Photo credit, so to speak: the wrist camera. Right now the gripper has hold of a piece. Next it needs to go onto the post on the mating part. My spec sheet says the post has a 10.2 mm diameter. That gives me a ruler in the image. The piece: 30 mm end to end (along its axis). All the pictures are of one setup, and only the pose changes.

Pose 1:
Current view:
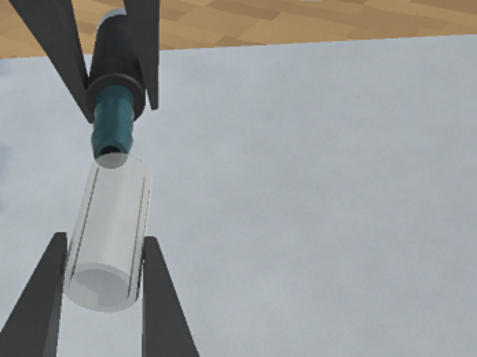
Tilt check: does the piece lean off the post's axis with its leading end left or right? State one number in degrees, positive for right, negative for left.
5
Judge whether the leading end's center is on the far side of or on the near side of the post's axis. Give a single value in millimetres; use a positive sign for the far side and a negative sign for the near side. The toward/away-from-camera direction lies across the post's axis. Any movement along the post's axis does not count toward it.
-1.0
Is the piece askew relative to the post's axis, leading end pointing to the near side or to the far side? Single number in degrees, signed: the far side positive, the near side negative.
-4

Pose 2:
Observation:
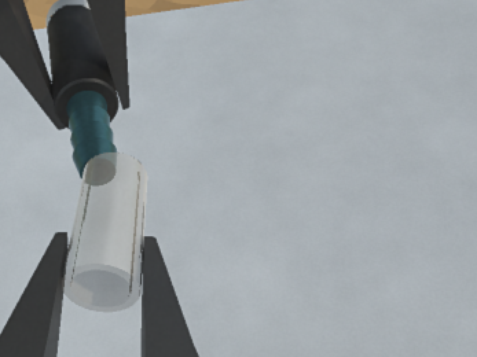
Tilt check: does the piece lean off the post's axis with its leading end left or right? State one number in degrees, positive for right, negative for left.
12
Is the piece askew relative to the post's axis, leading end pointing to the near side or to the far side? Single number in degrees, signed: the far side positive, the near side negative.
2

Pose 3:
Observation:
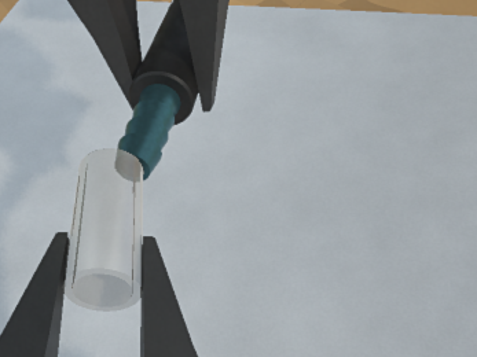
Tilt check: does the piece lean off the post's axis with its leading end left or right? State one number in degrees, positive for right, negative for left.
-14
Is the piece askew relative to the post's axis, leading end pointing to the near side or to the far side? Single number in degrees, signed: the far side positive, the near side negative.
4

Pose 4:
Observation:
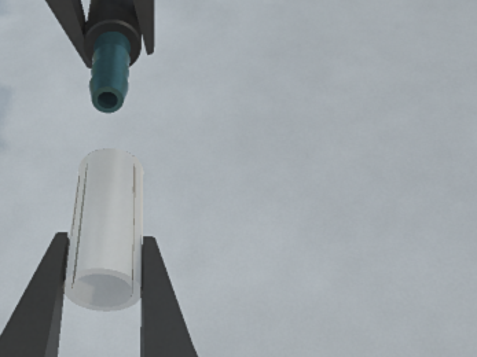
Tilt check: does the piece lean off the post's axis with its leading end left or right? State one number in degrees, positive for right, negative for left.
0
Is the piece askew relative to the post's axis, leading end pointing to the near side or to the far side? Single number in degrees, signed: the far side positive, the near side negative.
-1

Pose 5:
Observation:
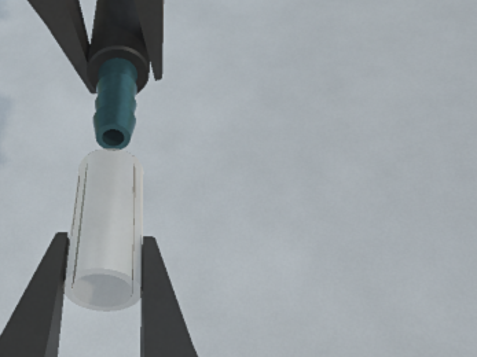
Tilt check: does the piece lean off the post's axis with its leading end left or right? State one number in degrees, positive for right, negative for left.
0
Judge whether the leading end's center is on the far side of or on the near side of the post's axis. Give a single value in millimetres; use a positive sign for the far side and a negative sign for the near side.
0.0
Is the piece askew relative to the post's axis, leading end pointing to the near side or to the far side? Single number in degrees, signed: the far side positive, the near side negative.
0
